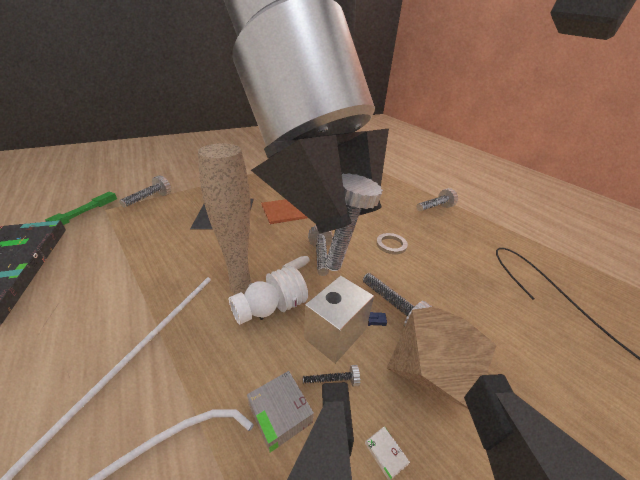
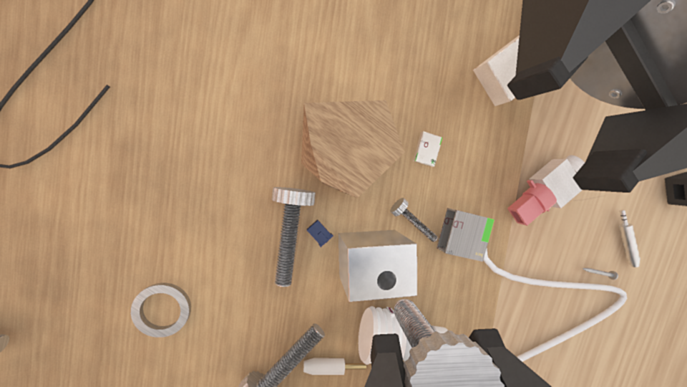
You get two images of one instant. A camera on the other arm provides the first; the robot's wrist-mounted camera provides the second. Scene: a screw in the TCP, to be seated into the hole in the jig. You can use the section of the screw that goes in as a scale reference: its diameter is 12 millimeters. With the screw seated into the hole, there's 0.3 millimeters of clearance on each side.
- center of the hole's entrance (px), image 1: (333,297)
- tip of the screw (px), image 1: (332,266)
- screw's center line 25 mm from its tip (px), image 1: (341,238)
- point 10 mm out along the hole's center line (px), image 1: (334,288)
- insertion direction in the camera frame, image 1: [-0.05, 0.80, 0.59]
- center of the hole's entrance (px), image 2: (386,280)
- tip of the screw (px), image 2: (404,309)
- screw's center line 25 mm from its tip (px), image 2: (418,331)
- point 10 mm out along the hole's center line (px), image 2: (391,286)
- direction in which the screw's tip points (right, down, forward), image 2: [-0.02, 0.03, 1.00]
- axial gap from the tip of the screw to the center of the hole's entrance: 31 mm
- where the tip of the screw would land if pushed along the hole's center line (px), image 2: (387,286)
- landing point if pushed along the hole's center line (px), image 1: (329,295)
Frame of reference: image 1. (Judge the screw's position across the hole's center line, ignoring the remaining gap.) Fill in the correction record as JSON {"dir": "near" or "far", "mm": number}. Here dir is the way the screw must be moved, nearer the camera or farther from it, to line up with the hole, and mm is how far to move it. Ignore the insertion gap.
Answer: {"dir": "near", "mm": 2}
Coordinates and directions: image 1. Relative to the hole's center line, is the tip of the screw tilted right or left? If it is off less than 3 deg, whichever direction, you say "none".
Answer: left
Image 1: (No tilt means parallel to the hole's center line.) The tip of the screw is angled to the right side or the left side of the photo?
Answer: It is angled to the left side.
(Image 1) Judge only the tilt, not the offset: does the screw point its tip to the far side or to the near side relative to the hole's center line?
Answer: near side
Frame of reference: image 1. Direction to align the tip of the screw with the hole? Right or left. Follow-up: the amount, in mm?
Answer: 3 mm right
